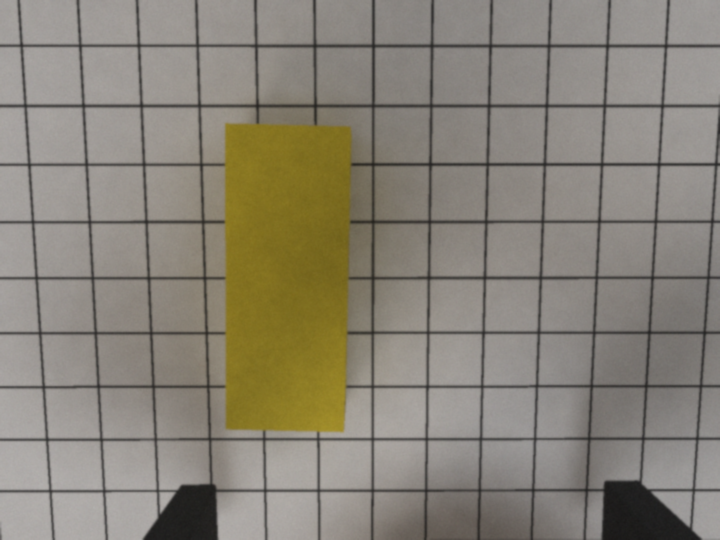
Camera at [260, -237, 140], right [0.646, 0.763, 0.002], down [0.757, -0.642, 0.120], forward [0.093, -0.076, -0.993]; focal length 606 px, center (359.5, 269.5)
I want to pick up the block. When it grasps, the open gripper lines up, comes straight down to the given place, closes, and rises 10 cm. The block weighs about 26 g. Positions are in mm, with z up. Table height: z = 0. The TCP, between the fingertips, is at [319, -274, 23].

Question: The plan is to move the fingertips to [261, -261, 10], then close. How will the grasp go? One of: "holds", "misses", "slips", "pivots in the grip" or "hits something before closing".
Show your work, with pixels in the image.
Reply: Open fingertips: [94, 277] and [460, 273]
Their height above the table: 10 mm
Way in: clear.
The fingers overlap it by 8 mm from their tips.
Width at the pads: 24 mm
Once gripped, the pads press on it head-on.
Weight: about 26 g
Center of mass: [291, 276], 0 mm horizontally from the middle of where it's gripped
The pads can hold that.
Answer: holds
